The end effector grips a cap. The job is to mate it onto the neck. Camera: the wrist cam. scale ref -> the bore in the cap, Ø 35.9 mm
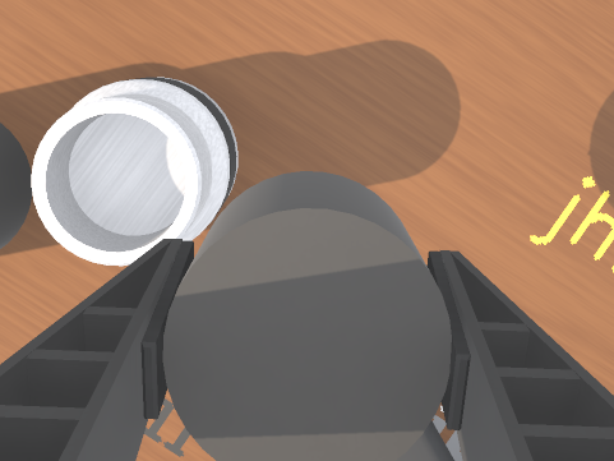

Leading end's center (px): [308, 280]
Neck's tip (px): [115, 182]
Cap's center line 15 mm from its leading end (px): [308, 311]
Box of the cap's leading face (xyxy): [197, 170, 417, 387]
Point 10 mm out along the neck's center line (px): [99, 192]
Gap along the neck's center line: 15.5 mm
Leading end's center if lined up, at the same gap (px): [88, 198]
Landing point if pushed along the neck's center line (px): [310, 255]
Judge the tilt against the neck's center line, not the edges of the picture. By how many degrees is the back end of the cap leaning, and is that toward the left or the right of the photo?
2°, toward the right.
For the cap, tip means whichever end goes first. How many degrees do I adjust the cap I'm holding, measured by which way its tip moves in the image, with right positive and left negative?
2°
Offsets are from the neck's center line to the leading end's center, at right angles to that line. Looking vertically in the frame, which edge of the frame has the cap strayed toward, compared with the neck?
The bottom edge
